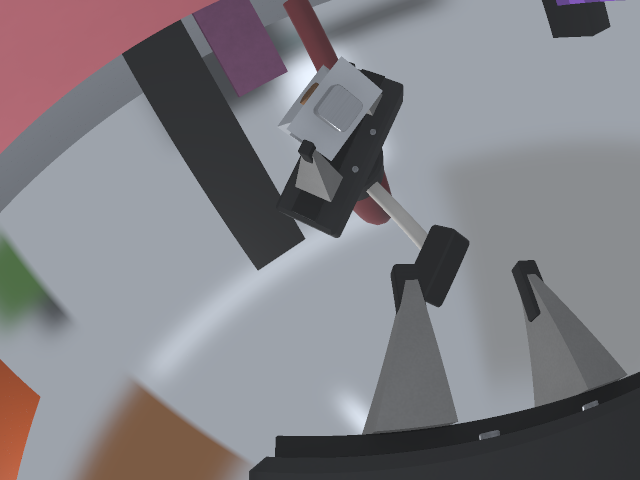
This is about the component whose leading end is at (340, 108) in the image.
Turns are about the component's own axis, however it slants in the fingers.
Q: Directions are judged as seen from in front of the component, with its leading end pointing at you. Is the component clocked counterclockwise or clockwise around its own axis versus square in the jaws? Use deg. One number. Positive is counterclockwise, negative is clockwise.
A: -6
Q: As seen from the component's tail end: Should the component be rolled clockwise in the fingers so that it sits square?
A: Yes
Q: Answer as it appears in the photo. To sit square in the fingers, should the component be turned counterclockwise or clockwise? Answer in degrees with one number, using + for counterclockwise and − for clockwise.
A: +6
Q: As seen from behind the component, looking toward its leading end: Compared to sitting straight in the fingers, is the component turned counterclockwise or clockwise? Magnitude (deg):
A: Counterclockwise, 6°
